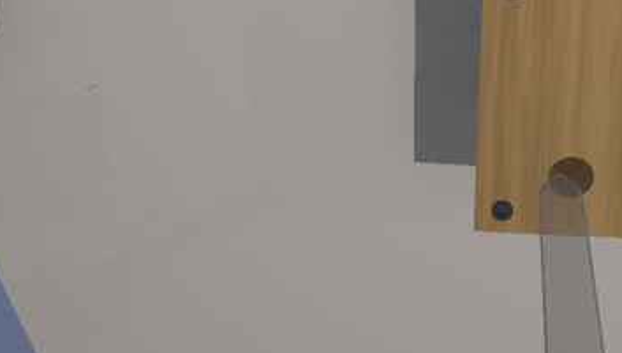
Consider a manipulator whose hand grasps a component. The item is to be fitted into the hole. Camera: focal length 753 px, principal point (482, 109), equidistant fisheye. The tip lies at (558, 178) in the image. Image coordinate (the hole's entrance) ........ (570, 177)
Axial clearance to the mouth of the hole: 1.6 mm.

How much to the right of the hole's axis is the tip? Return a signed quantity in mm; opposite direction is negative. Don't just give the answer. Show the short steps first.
Tip at (558, 178), hole at (570, 177)
Gap along the axis ≈ 1.6 mm
Pushed straight in, it lands at (558, 174)
Its miss has a component of 12.2 px to the left
Scale that way ≈ 5.2 px/mm
Offset = 12.2 / 5.2 = 2.3 mm
=> -2.3
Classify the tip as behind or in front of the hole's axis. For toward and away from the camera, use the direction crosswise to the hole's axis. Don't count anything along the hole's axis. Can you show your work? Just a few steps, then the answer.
Tip at (558, 178), hole at (570, 177)
Gap along the axis ≈ 1.6 mm
Pushed straight in, it lands at (558, 174)
Its miss has a component of 4.9 px toward the viewer
Scale that way ≈ 4.54 px/mm
Offset = 4.9 / 4.54 = 1.1 mm
=> In front
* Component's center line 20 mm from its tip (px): (564, 236)
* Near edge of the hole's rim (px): (568, 157)
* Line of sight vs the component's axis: 29°
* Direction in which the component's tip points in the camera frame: [0.04, -0.41, 0.91]
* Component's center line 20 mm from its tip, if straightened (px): (564, 236)
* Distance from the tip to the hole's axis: 2.6 mm
